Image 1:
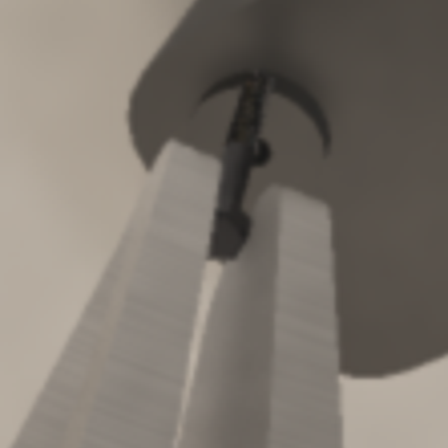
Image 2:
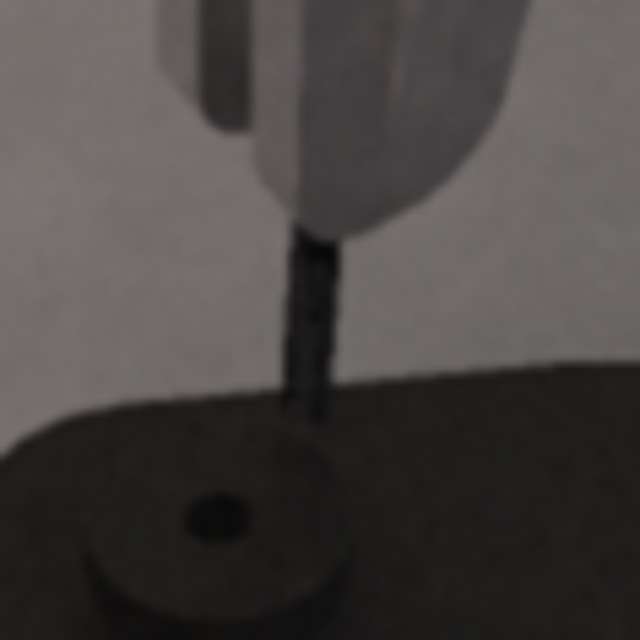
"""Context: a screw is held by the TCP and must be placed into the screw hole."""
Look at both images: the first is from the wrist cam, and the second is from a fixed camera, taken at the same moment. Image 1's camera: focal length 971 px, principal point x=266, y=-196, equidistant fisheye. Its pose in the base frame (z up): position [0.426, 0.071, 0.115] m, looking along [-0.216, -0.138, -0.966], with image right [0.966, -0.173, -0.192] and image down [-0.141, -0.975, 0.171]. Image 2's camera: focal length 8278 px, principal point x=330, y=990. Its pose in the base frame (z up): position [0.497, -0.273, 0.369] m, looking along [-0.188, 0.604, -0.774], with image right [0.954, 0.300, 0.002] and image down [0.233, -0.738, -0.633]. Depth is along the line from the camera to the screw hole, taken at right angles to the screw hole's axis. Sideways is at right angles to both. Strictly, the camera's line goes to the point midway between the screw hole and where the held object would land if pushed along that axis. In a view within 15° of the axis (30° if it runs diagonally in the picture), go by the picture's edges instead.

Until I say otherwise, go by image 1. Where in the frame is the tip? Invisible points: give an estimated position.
x=259, y=82
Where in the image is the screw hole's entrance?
x=253, y=151
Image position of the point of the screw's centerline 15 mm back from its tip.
x=236, y=162
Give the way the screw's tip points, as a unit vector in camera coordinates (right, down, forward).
[0.13, -0.20, 0.97]
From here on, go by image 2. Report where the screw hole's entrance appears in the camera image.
x=218, y=519
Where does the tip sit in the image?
x=305, y=408
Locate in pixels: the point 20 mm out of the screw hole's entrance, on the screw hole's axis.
x=215, y=265
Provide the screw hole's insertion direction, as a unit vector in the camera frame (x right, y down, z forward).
[0.00, 0.63, 0.77]
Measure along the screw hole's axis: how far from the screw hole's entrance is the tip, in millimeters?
1 mm
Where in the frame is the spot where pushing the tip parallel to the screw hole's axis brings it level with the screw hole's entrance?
x=305, y=421
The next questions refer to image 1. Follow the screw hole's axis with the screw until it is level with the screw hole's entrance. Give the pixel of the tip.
x=261, y=77
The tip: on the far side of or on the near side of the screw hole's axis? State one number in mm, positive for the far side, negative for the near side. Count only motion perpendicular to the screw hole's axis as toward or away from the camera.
-9
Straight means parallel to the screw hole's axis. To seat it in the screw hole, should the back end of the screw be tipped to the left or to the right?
left
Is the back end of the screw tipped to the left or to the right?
right
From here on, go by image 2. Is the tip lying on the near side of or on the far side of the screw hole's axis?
far side
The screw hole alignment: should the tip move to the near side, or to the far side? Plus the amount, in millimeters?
7 mm to the near side
